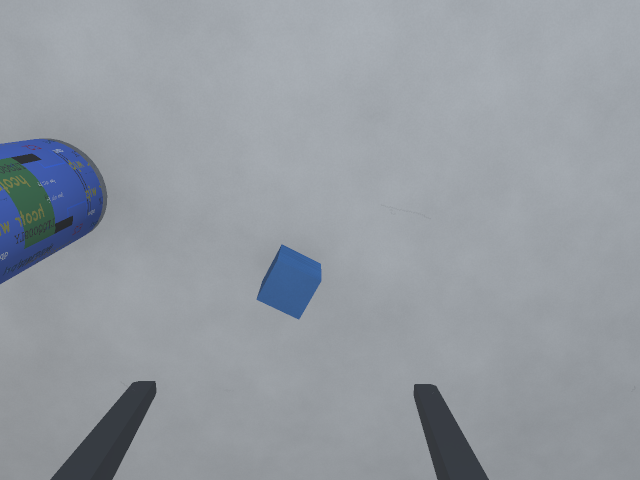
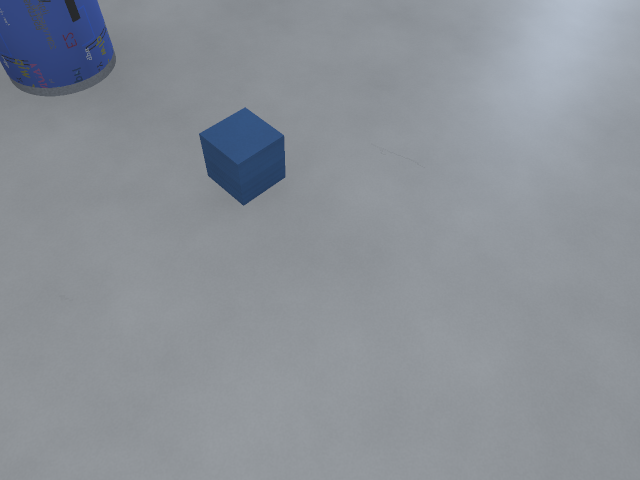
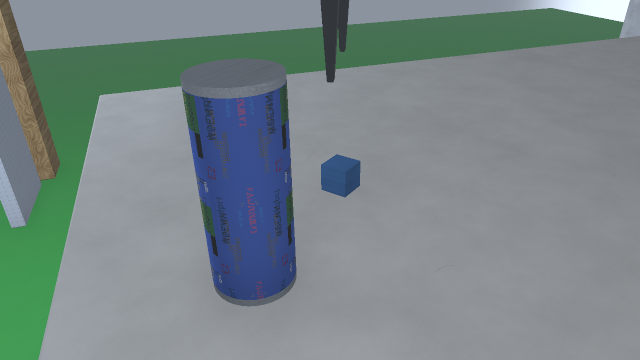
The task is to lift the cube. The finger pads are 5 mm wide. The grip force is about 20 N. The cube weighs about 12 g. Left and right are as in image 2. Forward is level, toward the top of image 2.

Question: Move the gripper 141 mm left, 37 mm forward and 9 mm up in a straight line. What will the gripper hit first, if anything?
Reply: Nothing
